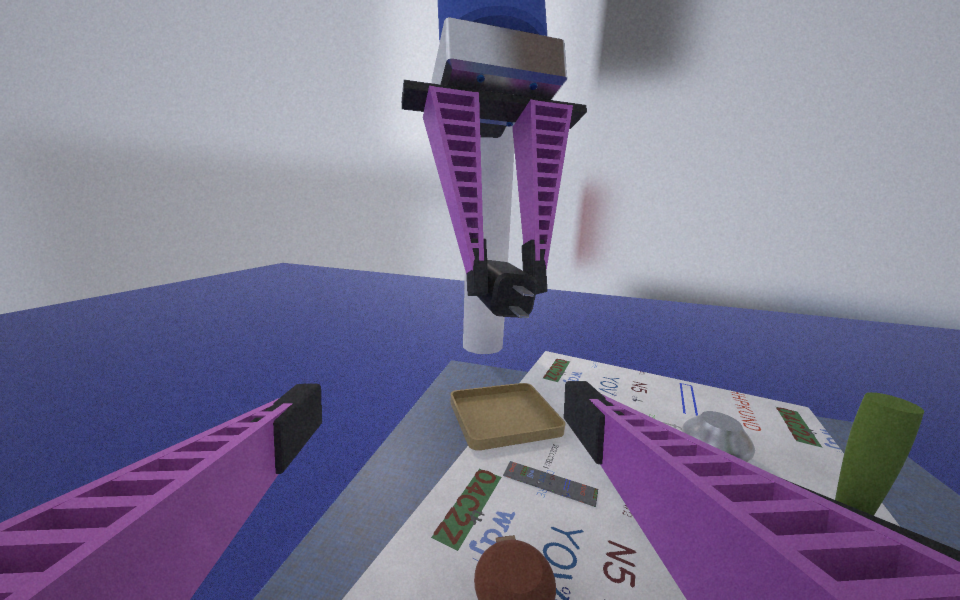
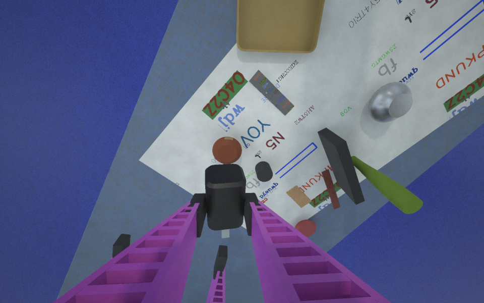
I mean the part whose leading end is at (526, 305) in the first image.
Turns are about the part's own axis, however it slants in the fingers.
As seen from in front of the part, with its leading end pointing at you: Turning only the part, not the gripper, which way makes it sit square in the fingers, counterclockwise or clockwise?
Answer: Counterclockwise
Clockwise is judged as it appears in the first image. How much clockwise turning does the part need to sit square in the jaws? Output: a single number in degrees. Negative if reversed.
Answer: -6
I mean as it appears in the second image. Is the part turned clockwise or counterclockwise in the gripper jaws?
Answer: Counterclockwise
